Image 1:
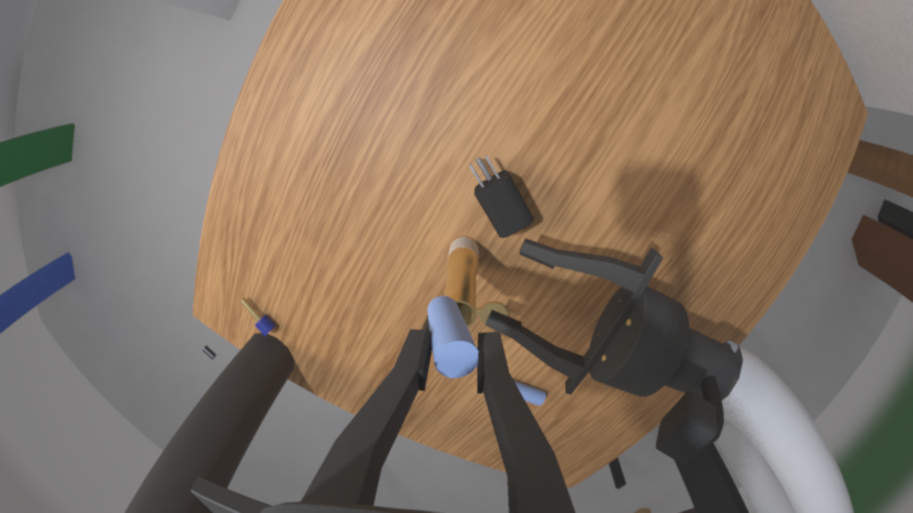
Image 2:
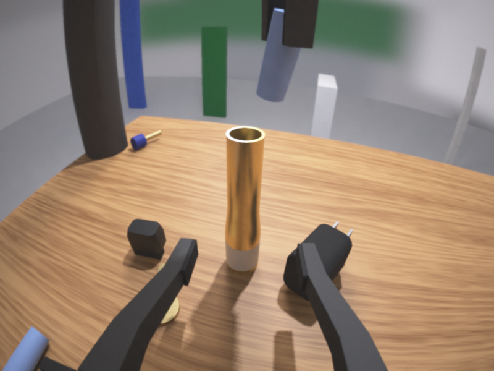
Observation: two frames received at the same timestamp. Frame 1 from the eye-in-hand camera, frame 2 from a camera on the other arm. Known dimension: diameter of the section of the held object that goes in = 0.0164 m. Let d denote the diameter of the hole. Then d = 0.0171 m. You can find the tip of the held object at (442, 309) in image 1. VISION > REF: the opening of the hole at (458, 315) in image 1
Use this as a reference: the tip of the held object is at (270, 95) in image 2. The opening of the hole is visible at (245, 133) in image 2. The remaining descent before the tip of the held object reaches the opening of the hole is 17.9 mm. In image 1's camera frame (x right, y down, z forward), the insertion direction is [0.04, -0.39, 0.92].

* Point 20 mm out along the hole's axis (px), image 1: (456, 336)
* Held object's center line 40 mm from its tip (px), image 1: (455, 353)
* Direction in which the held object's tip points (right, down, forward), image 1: [-0.17, -0.29, 0.94]
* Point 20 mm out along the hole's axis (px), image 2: (246, 96)
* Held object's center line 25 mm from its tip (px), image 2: (282, 50)
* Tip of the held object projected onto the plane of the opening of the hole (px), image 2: (268, 126)
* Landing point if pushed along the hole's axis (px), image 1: (445, 292)
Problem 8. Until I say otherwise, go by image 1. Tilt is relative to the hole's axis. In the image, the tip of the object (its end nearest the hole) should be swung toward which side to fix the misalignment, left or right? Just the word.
right
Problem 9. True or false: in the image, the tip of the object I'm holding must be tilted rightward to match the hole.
True
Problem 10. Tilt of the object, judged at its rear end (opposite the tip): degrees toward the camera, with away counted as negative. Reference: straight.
7°
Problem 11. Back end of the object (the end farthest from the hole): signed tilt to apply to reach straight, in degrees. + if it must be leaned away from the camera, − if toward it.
7°
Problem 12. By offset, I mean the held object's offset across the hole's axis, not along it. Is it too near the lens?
Yes
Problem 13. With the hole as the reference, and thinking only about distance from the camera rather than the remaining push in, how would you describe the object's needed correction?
Further from the camera
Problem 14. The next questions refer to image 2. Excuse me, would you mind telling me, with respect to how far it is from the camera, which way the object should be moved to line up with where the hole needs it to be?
Nearer the camera
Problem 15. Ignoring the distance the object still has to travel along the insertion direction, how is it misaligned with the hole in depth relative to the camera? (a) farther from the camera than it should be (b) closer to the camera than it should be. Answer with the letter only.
a
